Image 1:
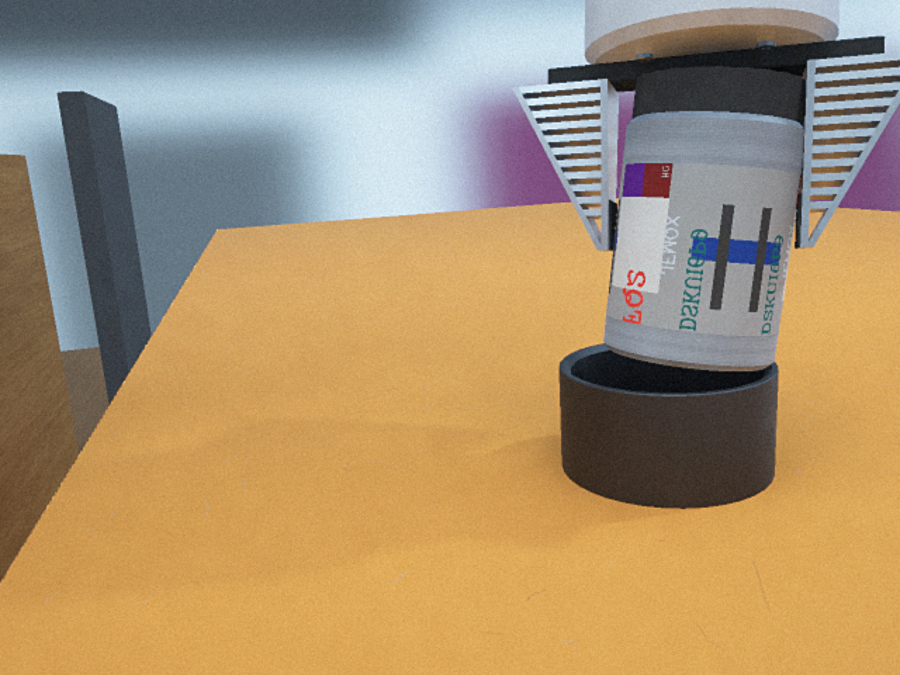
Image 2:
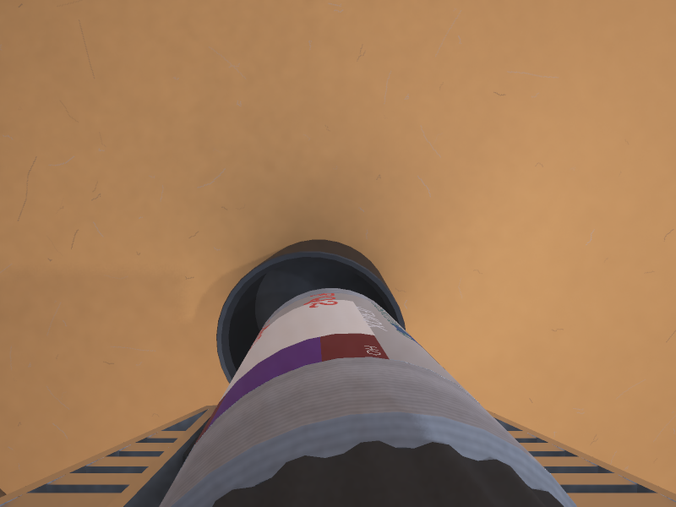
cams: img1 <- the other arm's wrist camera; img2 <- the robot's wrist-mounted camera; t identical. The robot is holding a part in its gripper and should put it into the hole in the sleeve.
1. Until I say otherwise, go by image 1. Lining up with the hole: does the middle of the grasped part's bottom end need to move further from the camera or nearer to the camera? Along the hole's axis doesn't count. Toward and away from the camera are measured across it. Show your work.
Image 1: leading end at [685, 355], hole at [664, 362]
Image 2: leading end at [329, 361], hole at [311, 345]
Let g be the gap along the axis, d the offset away from image 1's camera, and s the offset to the right in image 1
s ≈ 6.5 mm
In image 1 it looks 2.6 mm out along the axis: 0.96 g + 0.27 d = 2.6
In image 2 it looks 4.0 mm out along the axis: 0.47 g - 0.84 d - 0.26 s = 4.0
Solving: g = 4.0 mm, d = -4.5 mm
Final answer: further
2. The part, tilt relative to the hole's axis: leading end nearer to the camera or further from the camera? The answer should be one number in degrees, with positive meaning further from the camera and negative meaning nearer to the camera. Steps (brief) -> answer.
If it were straight, the part would be seen about 75° from end-on
It's seen about 81° from end-on
Its tail end leans 81 - 75 = 6° further from the camera, so its leading end points nearer to the camera
Final answer: -6
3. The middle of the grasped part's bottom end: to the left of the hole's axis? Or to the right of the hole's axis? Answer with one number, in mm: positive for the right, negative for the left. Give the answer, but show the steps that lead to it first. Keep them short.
Leading end at [685, 355], hole at [664, 362]
Gap along the axis ≈ 3.9 mm
Pushed straight in, it lands at [685, 366]
Its miss has a component of 20.6 px to the right
Scale that way ≈ 3.17 px/mm
Offset = 20.6 / 3.17 = 6.5 mm
Final answer: +6.5
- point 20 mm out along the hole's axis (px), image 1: [665, 303]
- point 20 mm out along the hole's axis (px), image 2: [304, 378]
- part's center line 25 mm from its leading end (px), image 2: [335, 402]
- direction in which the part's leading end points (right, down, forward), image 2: [-0.10, -0.05, 0.99]
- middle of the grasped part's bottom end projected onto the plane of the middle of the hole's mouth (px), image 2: [330, 355]
